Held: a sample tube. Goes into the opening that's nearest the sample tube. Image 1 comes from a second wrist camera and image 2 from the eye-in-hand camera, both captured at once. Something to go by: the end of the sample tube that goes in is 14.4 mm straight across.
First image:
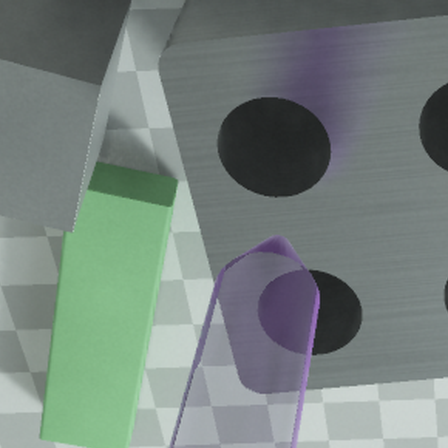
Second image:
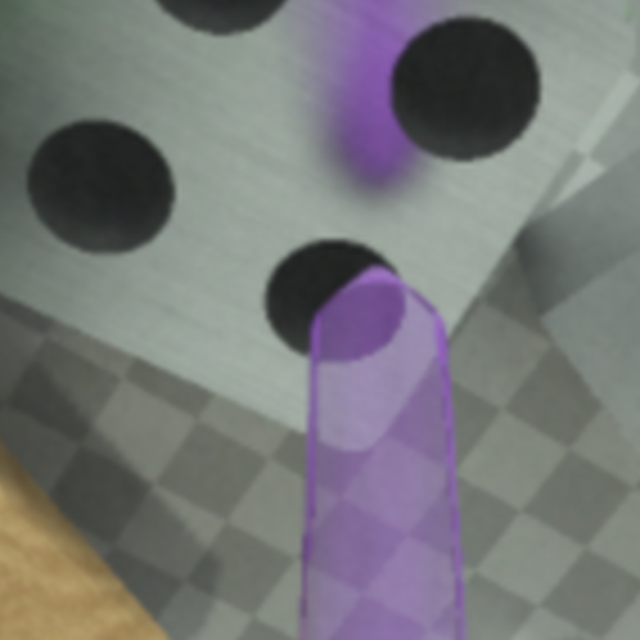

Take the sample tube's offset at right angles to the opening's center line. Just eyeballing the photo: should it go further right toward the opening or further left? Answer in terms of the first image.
It should go further left.

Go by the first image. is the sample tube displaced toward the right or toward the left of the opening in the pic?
toward the right

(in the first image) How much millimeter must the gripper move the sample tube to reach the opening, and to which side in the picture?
4 mm to the left

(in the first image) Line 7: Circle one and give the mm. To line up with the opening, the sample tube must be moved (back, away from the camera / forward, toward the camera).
Forward, toward the camera, 9 mm

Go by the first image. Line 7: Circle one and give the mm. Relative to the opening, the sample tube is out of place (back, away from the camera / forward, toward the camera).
Back, away from the camera, 9 mm
